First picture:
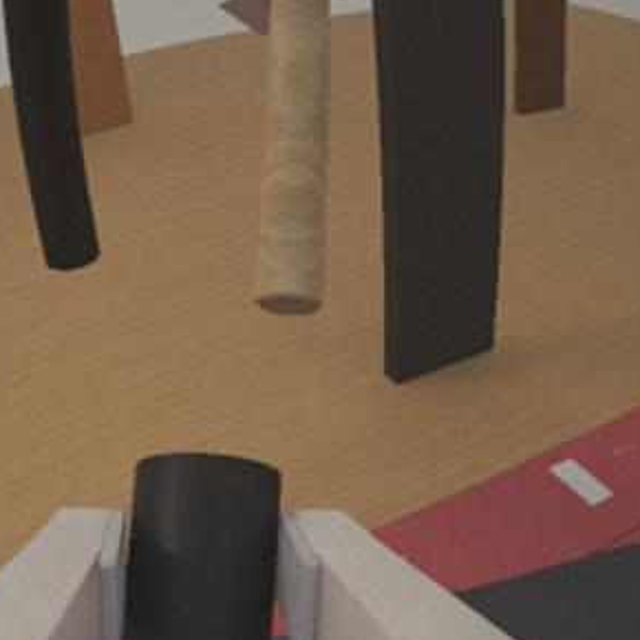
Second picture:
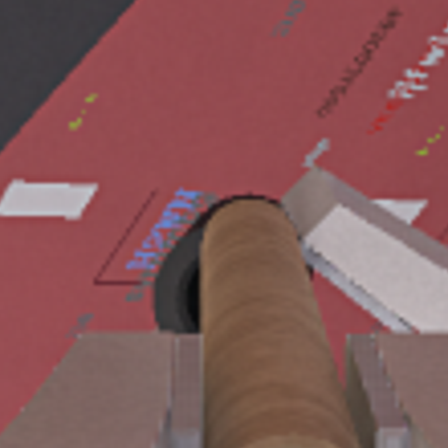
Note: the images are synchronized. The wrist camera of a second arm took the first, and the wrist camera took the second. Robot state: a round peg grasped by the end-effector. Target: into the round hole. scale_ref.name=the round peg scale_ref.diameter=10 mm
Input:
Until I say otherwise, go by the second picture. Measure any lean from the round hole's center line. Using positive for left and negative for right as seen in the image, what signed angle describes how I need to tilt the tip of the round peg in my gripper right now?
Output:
-5°
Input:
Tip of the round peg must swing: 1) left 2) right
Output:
2
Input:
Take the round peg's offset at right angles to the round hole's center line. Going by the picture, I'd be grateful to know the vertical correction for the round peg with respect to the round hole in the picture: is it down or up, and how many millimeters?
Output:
Down, 10.3 mm
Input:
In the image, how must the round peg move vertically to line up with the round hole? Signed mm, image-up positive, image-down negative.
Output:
-10.3 mm
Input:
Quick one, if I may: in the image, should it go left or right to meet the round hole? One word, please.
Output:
left
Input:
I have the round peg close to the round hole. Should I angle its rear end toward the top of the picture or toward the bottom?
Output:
Top
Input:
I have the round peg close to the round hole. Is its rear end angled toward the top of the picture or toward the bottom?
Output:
Bottom
